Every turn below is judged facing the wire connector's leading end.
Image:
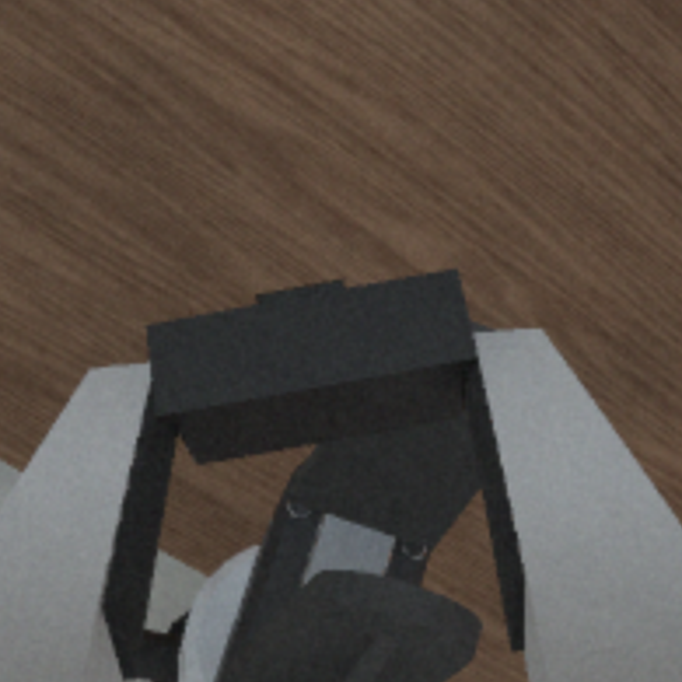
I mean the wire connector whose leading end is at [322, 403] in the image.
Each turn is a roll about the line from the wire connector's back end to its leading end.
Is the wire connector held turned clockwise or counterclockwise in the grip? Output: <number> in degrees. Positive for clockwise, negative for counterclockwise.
5.7
